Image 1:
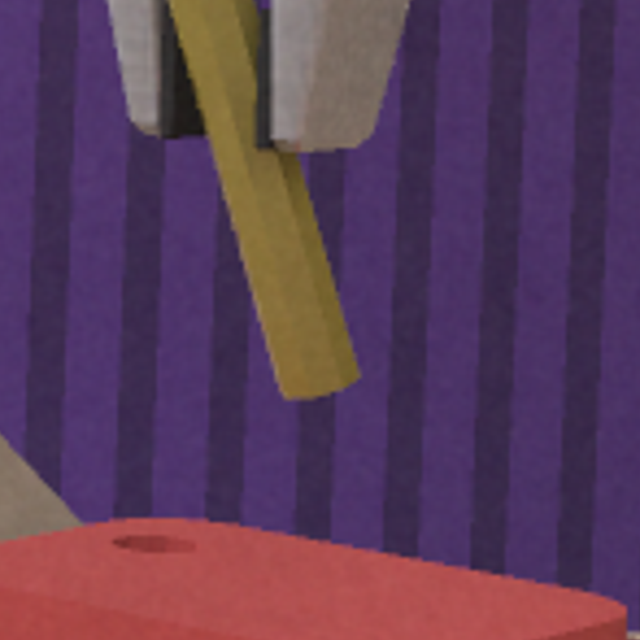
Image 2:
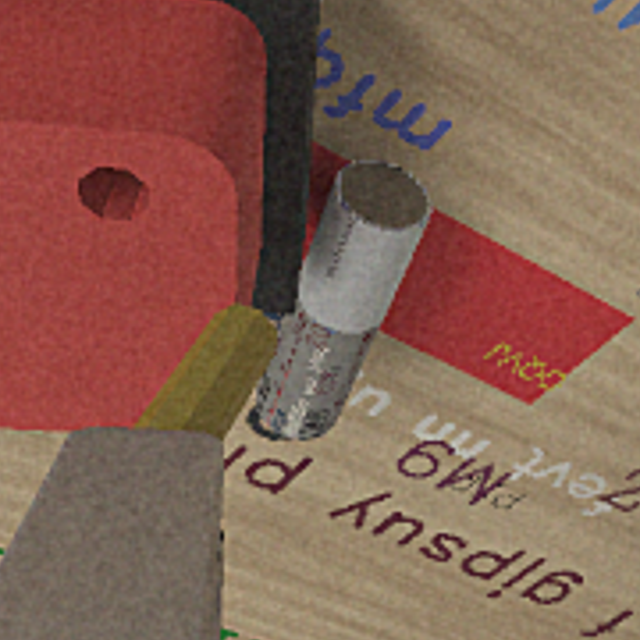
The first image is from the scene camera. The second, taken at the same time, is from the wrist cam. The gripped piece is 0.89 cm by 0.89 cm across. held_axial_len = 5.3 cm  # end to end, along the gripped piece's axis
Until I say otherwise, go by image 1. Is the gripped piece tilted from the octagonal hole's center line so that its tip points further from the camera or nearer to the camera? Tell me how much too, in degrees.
further, 7 degrees
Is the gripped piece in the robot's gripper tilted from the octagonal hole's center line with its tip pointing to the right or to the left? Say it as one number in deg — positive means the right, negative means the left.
17
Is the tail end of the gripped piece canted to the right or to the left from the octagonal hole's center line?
left
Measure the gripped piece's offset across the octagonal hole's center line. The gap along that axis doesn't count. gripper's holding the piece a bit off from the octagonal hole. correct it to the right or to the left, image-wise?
to the left
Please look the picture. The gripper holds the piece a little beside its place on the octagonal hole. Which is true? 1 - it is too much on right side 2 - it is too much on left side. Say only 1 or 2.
1
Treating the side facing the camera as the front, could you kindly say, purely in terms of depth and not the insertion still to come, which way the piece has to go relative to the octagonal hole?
Toward the front
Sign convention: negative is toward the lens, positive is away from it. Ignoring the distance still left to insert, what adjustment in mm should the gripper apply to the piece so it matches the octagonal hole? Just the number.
-13
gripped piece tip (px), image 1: [320, 384]
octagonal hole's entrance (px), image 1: [155, 544]
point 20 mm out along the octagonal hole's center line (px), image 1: [162, 368]
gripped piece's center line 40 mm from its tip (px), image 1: [226, 56]
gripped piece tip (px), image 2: [245, 333]
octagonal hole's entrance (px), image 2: [113, 194]
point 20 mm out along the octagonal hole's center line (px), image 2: [75, 301]
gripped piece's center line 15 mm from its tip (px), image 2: [195, 409]
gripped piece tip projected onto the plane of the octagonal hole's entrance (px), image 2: [261, 241]
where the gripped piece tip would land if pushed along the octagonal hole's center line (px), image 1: [314, 532]
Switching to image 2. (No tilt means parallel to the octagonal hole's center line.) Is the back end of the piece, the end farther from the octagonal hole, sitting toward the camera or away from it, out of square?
Toward the camera
